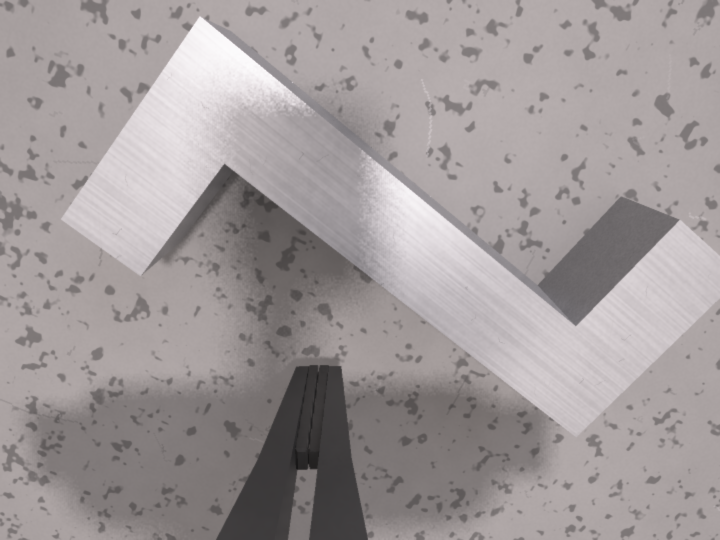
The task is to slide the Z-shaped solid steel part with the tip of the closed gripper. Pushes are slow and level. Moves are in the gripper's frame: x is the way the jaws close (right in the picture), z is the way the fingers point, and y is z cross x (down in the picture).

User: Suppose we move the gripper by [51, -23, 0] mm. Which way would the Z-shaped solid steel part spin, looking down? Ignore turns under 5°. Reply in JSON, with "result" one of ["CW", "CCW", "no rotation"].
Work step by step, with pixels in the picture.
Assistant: The push goes from [319, 373] to [530, 284].
In the picture, it goes mostly right.
The center of mass is at [402, 232]. Projected to the push's height, it's at [400, 227].
The push's line passes below the center of mass.
Pushing right, below the center of mass, turns it counterclockwise.
Answer: {"result": "CCW"}
